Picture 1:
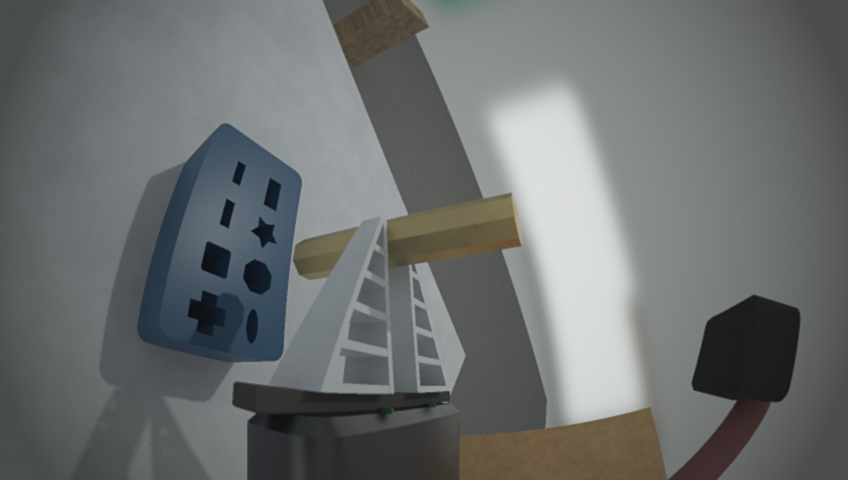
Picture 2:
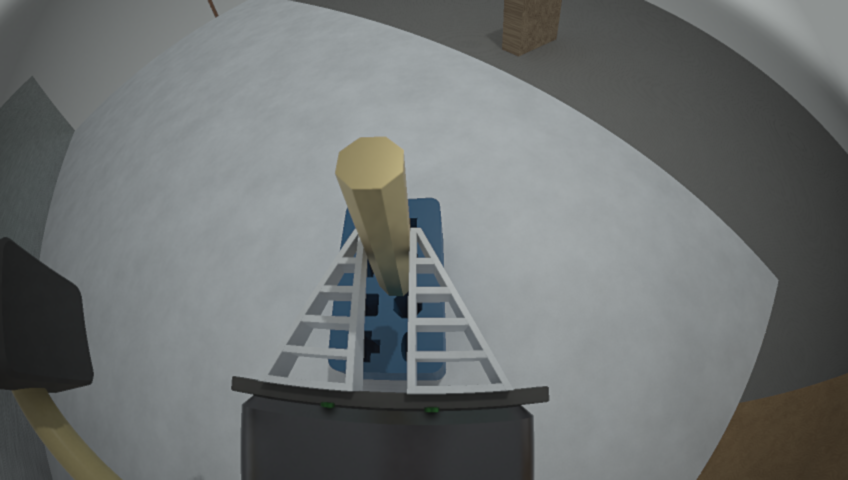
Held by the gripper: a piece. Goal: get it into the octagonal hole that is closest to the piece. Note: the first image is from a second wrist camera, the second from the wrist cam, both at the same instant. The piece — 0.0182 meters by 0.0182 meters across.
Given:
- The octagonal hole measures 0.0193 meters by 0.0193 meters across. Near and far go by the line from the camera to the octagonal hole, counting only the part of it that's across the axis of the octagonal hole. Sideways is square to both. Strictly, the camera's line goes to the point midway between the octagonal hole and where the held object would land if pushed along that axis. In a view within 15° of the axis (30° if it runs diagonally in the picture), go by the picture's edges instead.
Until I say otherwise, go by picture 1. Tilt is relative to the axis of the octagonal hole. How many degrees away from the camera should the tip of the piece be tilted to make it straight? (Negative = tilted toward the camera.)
2°

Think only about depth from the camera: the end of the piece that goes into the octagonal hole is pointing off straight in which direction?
Toward the camera

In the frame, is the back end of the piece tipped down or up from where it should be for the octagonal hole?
down
